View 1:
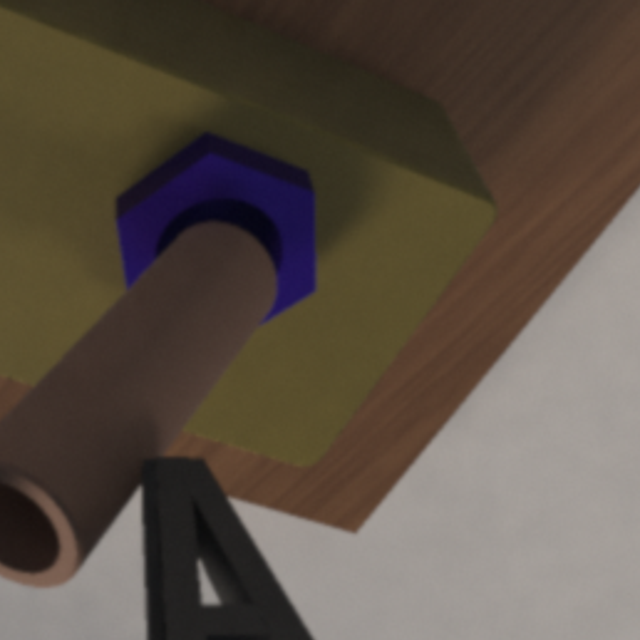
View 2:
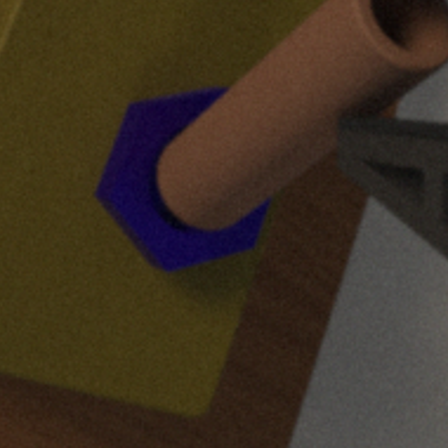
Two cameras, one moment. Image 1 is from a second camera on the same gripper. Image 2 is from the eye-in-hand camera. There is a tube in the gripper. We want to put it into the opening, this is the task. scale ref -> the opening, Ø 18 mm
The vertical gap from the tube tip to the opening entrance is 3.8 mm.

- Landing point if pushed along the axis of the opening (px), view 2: (195, 178)
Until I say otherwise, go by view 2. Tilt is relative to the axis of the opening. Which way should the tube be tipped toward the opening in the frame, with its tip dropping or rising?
rising
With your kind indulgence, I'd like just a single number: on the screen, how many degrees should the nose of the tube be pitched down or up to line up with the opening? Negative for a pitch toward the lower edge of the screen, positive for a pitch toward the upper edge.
+27°
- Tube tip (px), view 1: (220, 278)
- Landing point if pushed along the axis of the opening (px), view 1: (218, 263)
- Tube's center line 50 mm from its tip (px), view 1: (44, 486)
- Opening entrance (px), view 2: (201, 178)
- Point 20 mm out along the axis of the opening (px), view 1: (231, 341)
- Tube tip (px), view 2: (205, 181)
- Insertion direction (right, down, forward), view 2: [-0.59, 0.04, 0.81]
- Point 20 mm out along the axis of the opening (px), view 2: (259, 190)
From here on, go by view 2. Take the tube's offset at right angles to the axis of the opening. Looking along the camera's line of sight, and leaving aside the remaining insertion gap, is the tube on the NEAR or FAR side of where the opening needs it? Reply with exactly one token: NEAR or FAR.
NEAR
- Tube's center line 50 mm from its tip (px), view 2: (377, 38)
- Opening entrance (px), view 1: (218, 257)
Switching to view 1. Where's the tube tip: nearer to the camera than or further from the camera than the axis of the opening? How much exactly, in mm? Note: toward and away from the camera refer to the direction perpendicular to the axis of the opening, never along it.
Further, 1 mm
